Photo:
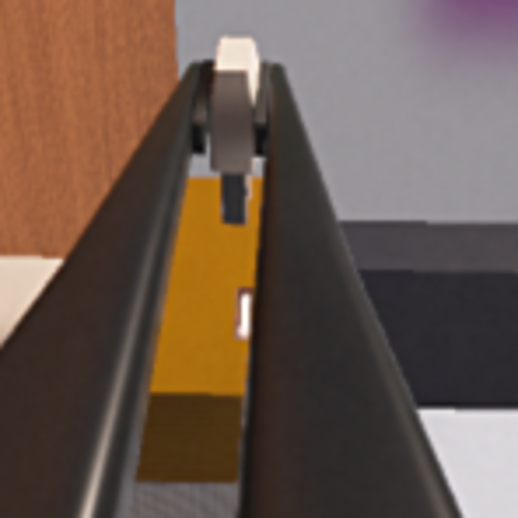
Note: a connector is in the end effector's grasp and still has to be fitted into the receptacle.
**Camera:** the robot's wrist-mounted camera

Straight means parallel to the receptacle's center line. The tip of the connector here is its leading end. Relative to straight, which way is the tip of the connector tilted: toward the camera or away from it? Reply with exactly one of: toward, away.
toward

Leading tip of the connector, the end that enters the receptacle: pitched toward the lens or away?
Toward the lens

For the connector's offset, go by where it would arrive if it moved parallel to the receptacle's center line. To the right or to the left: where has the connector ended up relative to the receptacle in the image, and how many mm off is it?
To the left, 1.8 mm

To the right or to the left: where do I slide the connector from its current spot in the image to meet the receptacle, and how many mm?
To the right, 1.8 mm

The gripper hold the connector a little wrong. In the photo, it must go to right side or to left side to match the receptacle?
Right side
